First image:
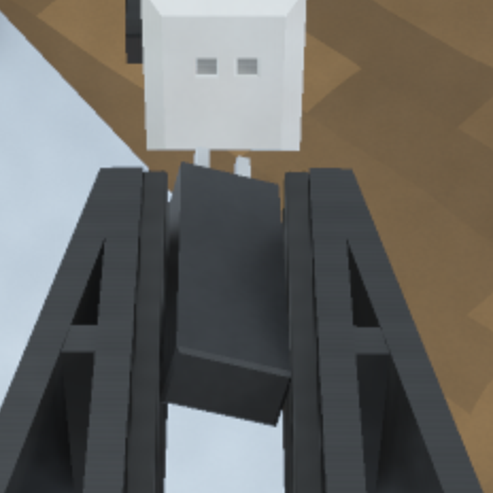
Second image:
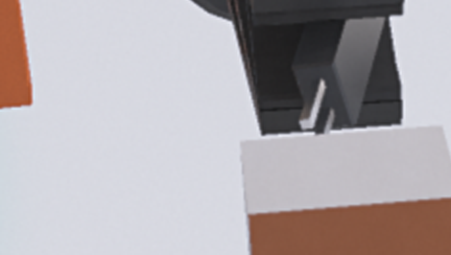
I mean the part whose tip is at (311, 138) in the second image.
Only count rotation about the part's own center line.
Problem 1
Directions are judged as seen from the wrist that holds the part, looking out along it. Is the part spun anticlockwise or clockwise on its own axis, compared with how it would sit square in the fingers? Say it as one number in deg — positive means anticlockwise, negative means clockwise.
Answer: -15
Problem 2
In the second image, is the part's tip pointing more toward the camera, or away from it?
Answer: Toward
